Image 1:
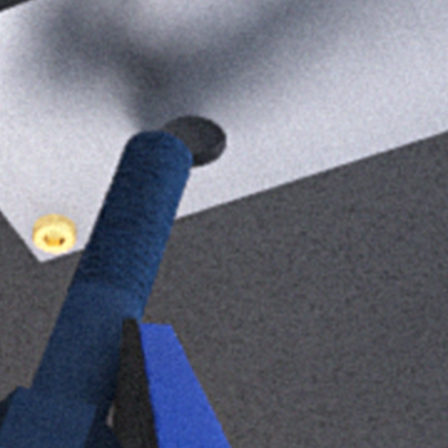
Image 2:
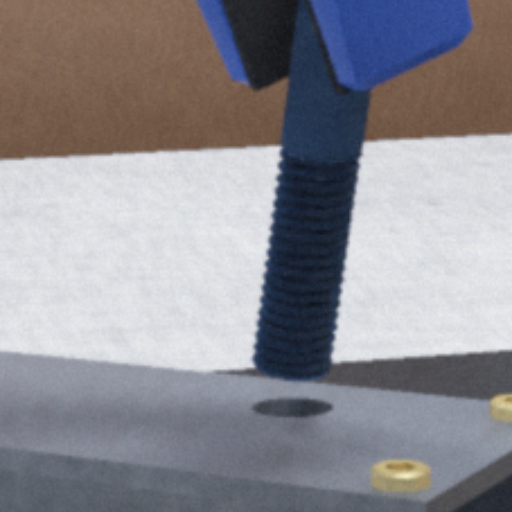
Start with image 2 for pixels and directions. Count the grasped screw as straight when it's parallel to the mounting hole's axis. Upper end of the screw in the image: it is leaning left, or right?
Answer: right
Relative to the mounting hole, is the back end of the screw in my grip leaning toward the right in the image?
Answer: Yes
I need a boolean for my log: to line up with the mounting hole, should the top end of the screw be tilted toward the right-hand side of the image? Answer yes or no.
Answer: no
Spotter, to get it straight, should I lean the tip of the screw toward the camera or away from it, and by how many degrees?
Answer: Toward the camera, 11°
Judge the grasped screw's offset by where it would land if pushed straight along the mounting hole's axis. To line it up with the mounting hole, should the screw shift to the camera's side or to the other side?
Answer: the other side
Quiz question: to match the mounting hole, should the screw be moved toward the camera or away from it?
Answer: Away from it
